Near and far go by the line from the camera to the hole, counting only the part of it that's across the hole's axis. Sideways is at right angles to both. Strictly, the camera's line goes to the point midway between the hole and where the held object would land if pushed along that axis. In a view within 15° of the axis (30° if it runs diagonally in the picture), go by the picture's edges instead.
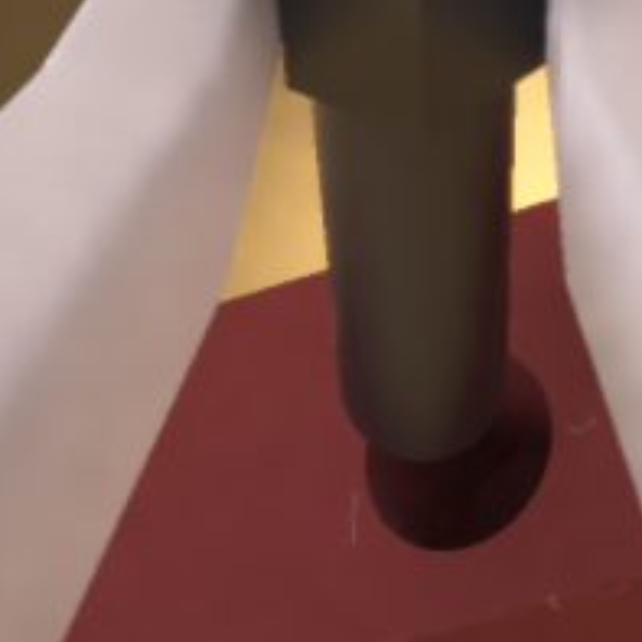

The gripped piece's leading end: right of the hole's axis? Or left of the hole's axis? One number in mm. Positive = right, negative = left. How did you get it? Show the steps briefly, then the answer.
Tip at (423, 375), hole at (457, 444)
Gap along the axis ≈ 12.8 mm
Pushed straight in, it lands at (473, 434)
Its miss has a component of 18.1 px right
Scale that way ≈ 10.82 px/mm
Offset = 18.1 / 10.82 = 1.7 mm
Final answer: 1.7

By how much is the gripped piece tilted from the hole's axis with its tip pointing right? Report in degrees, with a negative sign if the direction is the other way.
-16

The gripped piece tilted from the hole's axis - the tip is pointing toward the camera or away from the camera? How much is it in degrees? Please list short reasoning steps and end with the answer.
Tip at (423, 375)
50 mm back along its center line: (412, 64)
If it were straight, that would be at (176, 79)
The difference has a component of 117.6 px toward the camera
At about 9.73 px/mm, that's 117.6 / 9.73 = 12.1 mm
Its rear end leans asin(12.1 / 50) = 14° that way, so its tip points away from the camera
Final answer: away, 14°

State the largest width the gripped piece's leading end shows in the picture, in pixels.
169 px

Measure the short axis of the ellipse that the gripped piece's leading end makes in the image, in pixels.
164 px

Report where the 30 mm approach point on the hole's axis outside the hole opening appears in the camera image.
(331, 296)

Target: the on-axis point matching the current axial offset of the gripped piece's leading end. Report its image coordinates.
(407, 384)

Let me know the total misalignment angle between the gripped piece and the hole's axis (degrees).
21°
